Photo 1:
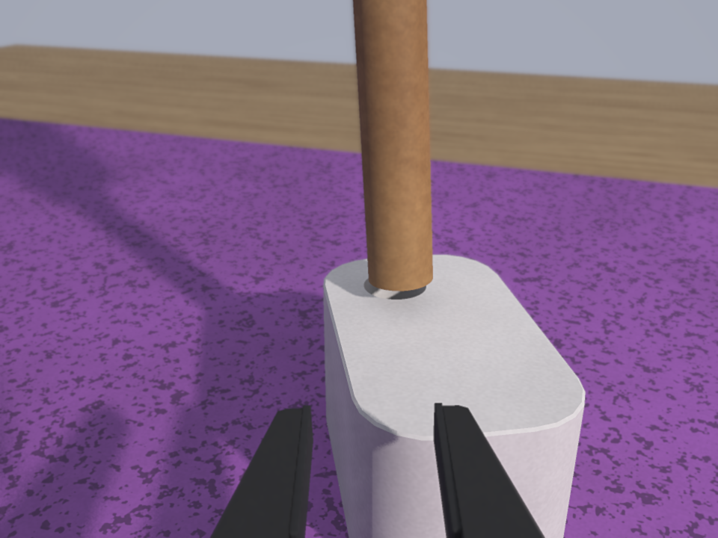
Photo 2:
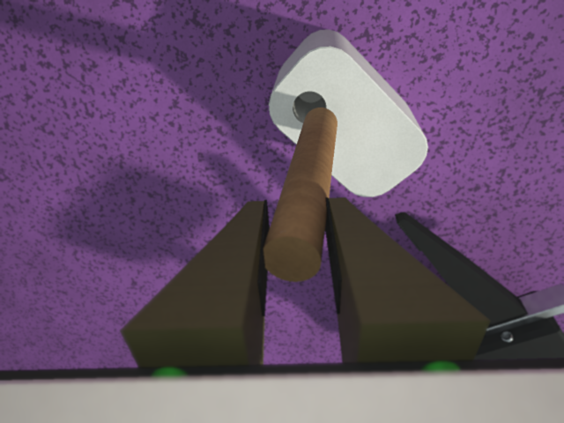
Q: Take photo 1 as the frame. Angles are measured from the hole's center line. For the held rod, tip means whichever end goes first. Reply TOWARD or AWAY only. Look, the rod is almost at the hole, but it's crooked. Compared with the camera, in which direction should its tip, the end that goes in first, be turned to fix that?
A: AWAY
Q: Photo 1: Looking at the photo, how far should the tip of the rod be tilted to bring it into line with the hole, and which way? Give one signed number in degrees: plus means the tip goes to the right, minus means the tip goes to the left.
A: -3°
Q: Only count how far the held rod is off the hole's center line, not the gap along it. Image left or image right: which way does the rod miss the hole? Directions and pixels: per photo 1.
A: Image right
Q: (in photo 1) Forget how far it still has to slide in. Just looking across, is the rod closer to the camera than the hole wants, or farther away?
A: closer
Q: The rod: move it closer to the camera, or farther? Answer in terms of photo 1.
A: Farther
